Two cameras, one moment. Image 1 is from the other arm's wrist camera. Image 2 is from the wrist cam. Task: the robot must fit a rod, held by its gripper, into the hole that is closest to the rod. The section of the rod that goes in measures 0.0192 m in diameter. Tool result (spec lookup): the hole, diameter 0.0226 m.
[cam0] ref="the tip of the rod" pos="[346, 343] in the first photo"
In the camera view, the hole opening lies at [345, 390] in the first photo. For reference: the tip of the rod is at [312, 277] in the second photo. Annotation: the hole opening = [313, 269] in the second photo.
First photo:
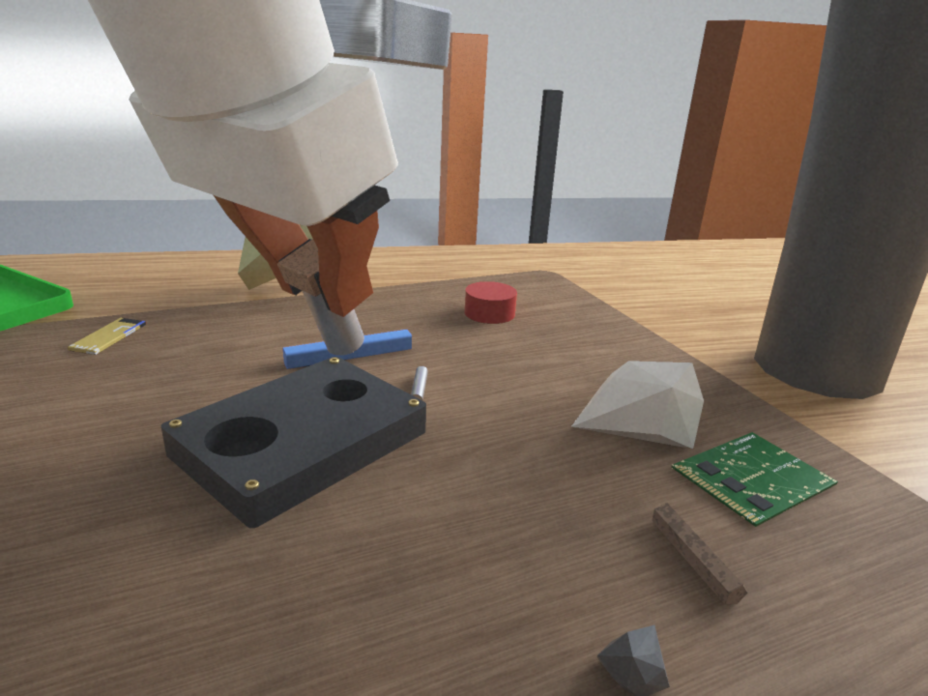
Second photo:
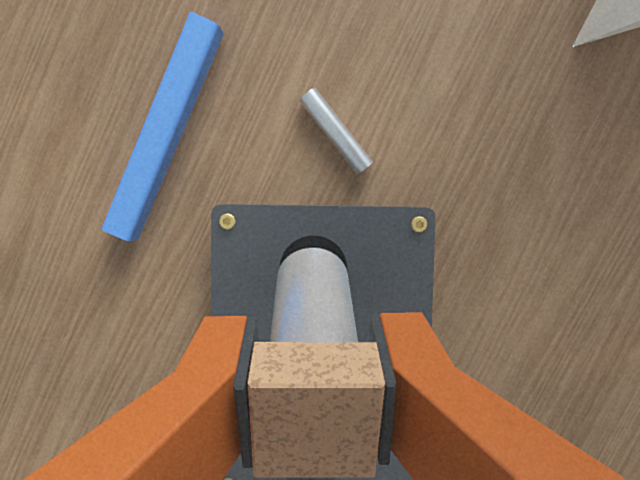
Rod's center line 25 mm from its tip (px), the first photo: [330, 304]
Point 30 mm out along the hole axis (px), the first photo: [343, 337]
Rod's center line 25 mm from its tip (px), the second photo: [313, 334]
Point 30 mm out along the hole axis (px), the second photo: [312, 286]
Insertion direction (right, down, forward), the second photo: [0.00, -0.08, 1.00]
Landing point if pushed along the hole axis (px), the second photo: [313, 264]
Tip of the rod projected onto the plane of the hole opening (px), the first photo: [347, 388]
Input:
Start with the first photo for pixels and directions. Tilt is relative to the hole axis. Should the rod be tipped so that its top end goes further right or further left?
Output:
right
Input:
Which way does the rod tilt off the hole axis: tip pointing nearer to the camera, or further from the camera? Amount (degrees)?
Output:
14° further
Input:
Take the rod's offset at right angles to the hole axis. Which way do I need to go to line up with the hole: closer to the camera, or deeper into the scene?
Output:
Closer to the camera.
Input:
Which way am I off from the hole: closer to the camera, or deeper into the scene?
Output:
Deeper into the scene.
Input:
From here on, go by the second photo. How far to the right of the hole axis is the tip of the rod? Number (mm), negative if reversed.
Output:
0
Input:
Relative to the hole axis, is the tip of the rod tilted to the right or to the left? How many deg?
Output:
1° left
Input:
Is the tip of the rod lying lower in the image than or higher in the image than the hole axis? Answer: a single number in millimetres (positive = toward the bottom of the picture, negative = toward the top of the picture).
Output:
-2
